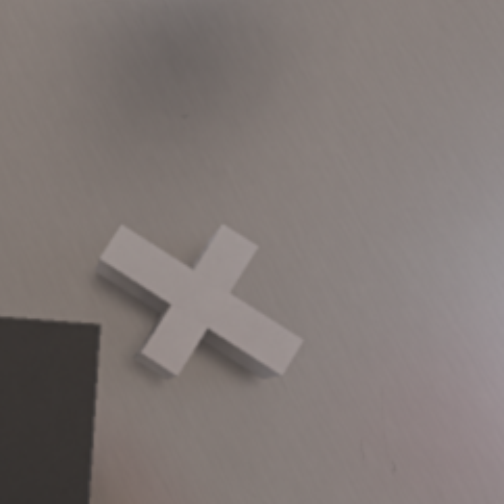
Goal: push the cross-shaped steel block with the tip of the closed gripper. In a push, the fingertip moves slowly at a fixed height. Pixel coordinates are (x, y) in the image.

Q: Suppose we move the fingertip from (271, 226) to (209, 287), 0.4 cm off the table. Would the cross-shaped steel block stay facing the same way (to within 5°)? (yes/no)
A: yes
